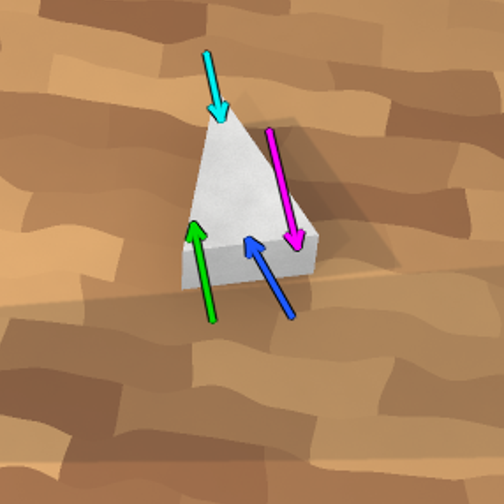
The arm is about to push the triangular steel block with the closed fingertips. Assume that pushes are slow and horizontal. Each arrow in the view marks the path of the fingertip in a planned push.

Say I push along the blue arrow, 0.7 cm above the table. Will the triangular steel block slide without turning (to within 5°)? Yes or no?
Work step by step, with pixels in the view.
The push goes from (291, 316) to (248, 239).
In the view, it goes mostly up.
The center of mass is at (237, 208). Projected to the push's height, it's at (236, 219).
The push's line passes through the center of mass.
Pushing up, through the center of mass, slides it with almost no turn.
Answer: Yes
